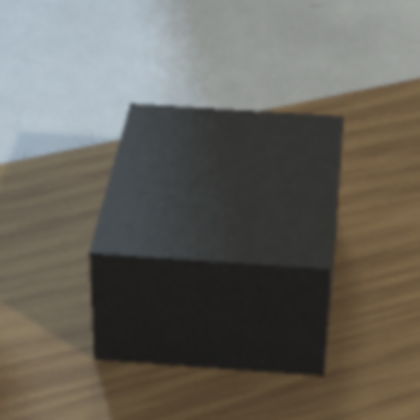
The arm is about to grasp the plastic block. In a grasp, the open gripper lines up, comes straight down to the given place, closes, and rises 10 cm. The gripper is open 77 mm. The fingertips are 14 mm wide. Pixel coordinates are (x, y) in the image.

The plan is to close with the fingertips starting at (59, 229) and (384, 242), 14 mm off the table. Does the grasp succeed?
Yes
